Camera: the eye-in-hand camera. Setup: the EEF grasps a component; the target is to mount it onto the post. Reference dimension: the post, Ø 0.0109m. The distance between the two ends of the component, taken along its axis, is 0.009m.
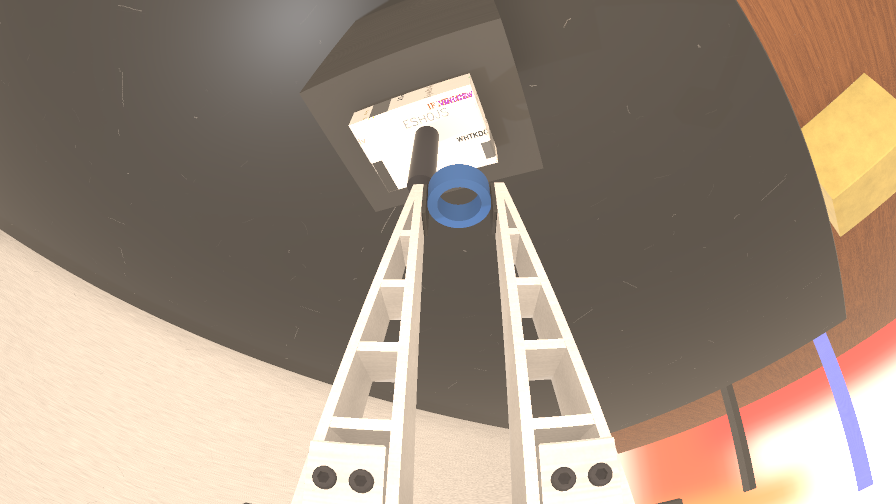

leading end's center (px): (458, 188)
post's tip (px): (421, 186)
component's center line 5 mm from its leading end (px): (459, 196)
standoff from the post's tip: 1.6 mm
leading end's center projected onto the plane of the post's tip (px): (458, 186)
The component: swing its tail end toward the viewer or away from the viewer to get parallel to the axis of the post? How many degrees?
2 degrees away
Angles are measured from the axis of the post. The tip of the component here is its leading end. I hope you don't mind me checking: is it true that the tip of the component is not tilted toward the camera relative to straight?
Yes
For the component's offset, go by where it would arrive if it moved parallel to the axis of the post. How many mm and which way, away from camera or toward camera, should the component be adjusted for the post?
1.1 mm away from the camera.
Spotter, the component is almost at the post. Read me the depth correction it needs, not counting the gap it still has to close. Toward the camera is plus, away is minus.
-1.1 mm
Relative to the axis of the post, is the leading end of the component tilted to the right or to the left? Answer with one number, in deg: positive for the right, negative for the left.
-2
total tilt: 3 degrees
